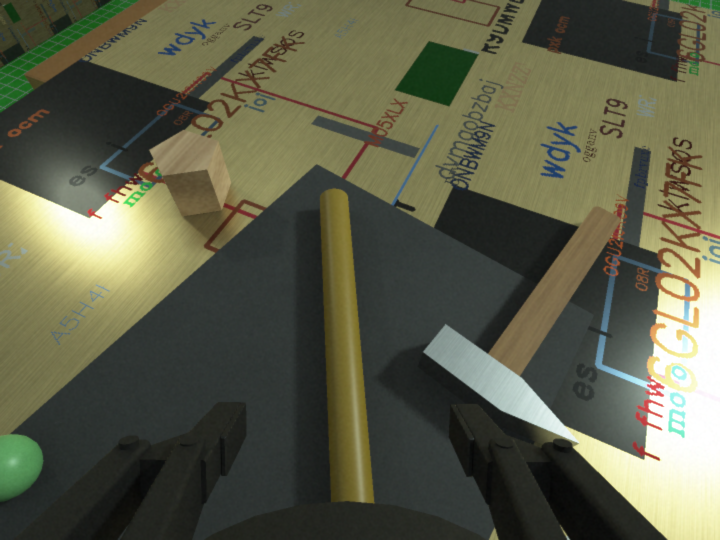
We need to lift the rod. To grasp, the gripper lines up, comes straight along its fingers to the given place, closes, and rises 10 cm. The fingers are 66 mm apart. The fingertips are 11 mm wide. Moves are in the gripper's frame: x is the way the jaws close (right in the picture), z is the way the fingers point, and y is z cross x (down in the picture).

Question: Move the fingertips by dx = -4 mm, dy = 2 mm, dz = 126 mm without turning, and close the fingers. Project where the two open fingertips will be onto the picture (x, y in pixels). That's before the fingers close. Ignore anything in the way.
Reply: [288, 329] and [396, 330]

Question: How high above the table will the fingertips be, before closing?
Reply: 11 mm

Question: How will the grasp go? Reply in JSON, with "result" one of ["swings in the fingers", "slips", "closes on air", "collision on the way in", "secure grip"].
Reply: {"result": "secure grip"}

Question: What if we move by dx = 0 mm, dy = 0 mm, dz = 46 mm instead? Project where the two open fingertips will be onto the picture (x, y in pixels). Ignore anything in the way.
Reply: [272, 370] and [425, 371]

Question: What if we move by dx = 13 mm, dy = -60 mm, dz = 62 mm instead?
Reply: [306, 230] and [452, 232]

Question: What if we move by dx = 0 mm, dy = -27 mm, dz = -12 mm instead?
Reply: [235, 349] and [461, 351]
